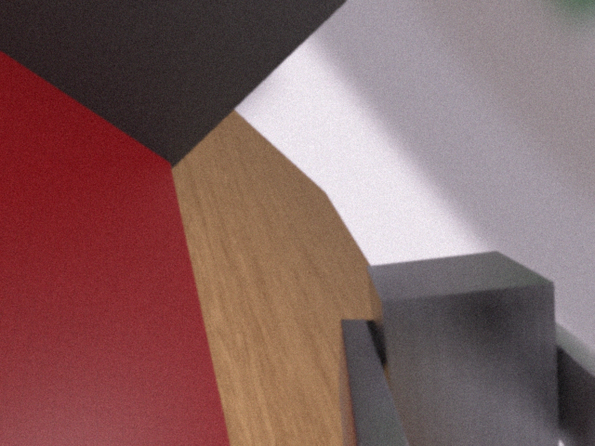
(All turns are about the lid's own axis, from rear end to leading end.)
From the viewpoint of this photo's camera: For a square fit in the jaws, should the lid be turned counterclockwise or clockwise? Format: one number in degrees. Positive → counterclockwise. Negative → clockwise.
-8
